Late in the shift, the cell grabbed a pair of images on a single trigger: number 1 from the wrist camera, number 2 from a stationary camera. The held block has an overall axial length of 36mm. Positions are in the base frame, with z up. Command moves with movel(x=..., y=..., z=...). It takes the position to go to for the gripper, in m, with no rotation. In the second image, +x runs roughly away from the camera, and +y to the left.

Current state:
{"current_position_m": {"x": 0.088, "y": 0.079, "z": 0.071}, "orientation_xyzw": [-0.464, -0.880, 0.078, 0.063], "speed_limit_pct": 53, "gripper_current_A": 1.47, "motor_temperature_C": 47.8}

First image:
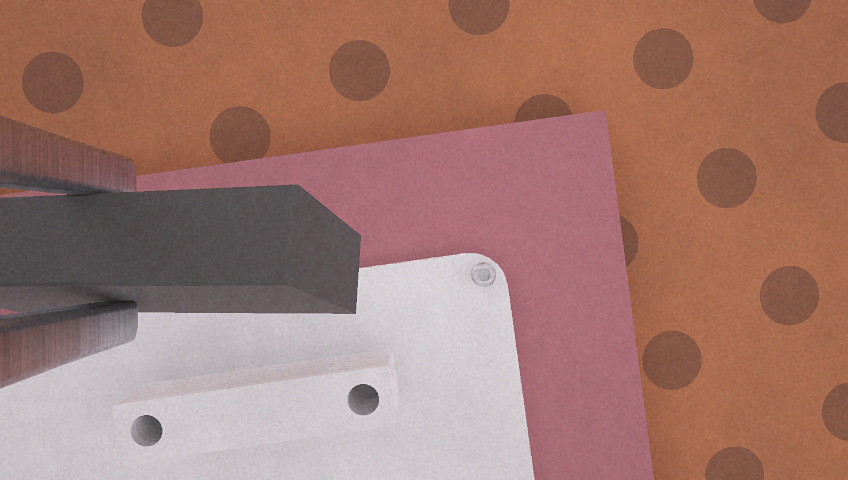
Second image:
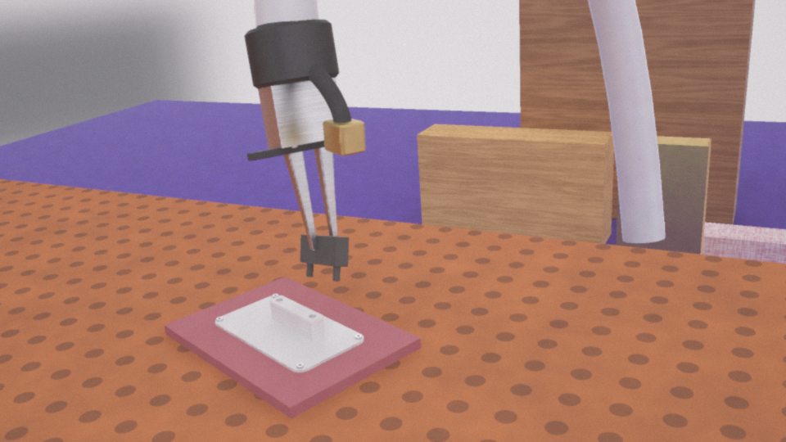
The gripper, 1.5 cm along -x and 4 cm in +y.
movel(x=0.073, y=0.119, z=0.071)
